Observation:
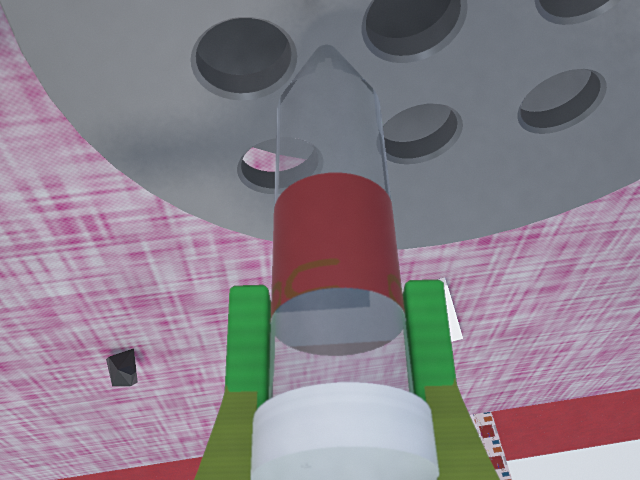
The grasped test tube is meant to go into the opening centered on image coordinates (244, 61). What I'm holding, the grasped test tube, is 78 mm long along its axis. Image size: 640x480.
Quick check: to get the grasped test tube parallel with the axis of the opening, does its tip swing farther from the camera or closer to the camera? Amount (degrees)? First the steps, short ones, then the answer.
If it were straight, the grasped test tube would be seen about 42° from end-on
It's seen about 37° from end-on
Its rear end leans 42 - 37 = 5° closer to the camera, so its tip points farther from the camera
=> Closer, 5 degrees
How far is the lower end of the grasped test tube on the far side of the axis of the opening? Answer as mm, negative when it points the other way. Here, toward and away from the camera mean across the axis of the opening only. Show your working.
Tip at (326, 54), opening at (244, 61)
Gap along the axis ≈ 6.0 mm
Pushed straight in, it lands at (321, 33)
Its miss has a component of 13.1 px closer to the camera
Scale that way ≈ 4.09 px/mm
Offset = 13.1 / 4.09 = 3.2 mm
=> -3.2
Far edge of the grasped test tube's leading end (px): (327, 64)
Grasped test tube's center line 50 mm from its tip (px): (335, 276)
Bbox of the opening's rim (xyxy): [196, 21, 291, 96]
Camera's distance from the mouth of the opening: 13.3 cm
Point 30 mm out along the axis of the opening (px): (261, 180)
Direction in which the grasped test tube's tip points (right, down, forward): [-0.02, -0.79, 0.61]
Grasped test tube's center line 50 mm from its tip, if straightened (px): (381, 286)
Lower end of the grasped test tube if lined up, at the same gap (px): (247, 82)
